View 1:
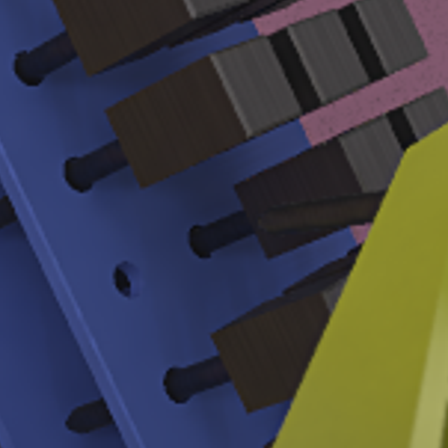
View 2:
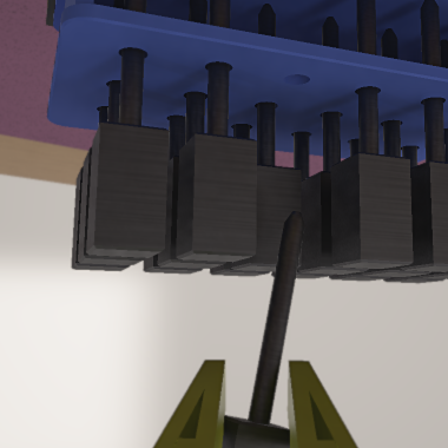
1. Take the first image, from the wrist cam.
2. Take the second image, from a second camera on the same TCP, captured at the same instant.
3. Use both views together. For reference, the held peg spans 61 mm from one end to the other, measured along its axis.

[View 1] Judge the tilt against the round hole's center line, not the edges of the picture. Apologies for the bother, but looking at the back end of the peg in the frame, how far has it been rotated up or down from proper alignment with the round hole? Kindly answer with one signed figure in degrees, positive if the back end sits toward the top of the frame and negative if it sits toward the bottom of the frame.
-12°
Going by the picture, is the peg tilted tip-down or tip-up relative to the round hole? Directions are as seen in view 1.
tip-up
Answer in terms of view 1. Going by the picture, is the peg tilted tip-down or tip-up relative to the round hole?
tip-up
